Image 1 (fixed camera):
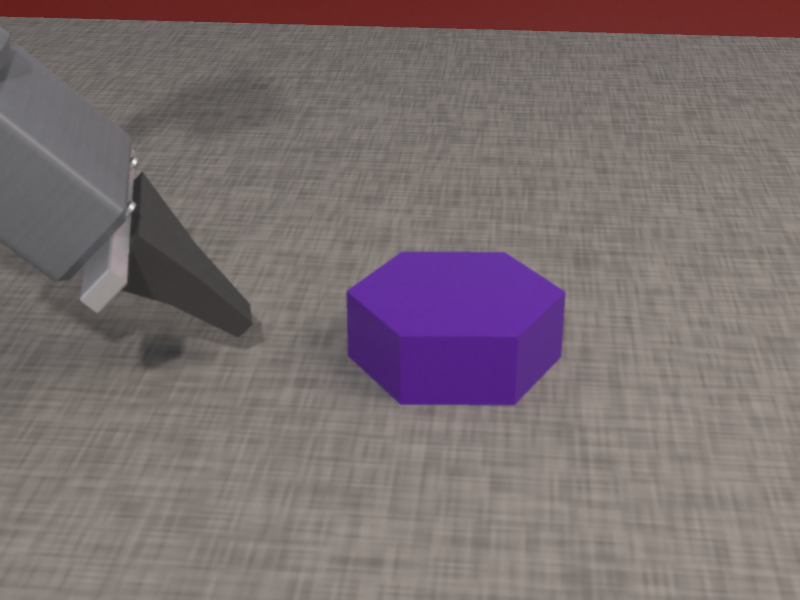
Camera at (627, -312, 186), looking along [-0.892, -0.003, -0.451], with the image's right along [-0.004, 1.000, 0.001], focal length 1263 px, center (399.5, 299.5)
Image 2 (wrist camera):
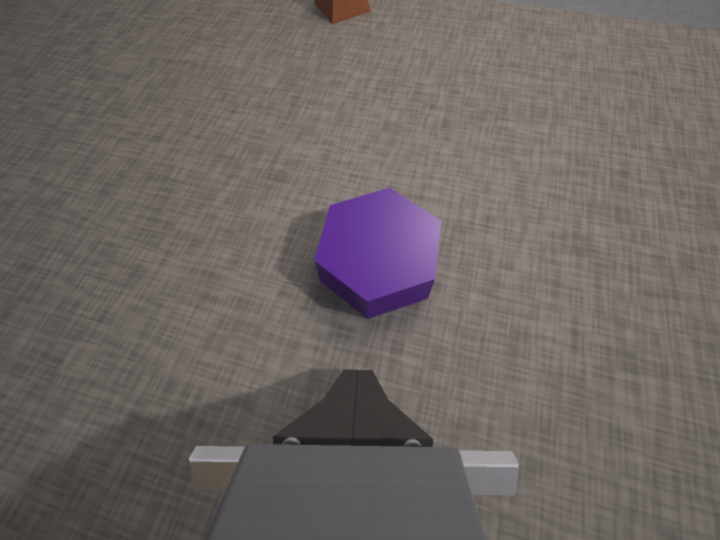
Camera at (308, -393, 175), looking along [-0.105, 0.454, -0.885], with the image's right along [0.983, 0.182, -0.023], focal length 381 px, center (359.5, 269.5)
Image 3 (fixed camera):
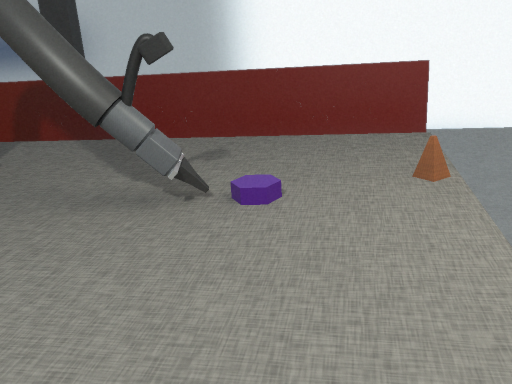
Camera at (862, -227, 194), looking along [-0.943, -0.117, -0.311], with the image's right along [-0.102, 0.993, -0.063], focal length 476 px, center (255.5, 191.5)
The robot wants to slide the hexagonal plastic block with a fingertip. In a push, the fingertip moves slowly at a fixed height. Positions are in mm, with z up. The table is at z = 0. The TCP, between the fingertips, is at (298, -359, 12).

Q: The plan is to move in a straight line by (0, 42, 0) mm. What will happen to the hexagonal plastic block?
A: It slides along with almost no turn.
